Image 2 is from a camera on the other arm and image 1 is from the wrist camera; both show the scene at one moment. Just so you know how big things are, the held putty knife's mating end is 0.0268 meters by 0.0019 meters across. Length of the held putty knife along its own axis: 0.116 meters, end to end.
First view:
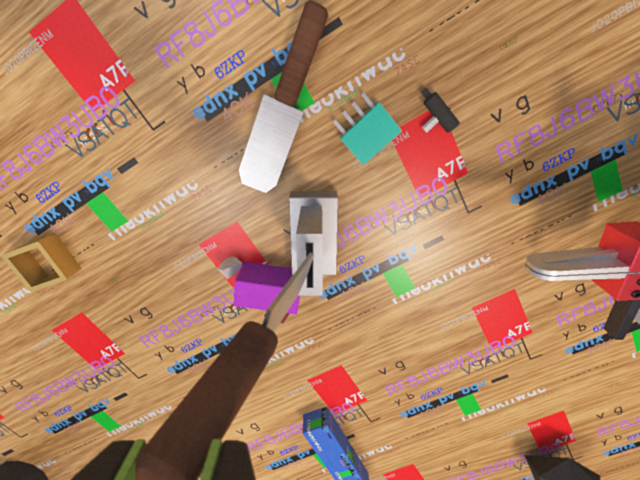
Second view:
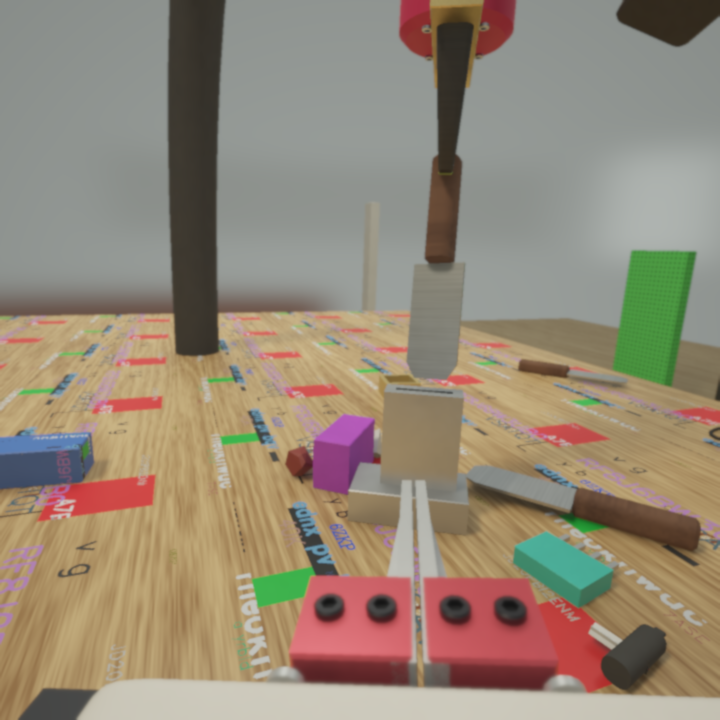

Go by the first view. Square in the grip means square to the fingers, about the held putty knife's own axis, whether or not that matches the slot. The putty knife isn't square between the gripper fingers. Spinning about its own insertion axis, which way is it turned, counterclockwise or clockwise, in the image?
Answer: clockwise

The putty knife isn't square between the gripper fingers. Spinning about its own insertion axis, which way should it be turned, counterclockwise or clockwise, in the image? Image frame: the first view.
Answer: counterclockwise

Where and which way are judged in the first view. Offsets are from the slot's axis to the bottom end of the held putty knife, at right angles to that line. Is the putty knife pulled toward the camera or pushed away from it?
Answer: pulled

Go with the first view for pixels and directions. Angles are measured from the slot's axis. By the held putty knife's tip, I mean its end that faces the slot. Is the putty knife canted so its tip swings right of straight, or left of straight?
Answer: Right

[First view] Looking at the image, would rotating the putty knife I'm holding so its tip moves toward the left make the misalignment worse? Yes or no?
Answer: No

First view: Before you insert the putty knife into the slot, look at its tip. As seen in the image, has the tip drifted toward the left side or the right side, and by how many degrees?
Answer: The right side, 16.3 degrees

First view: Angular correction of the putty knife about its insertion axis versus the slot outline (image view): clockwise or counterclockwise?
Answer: counterclockwise

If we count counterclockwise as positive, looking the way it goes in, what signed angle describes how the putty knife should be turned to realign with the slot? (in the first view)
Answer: 18.7°
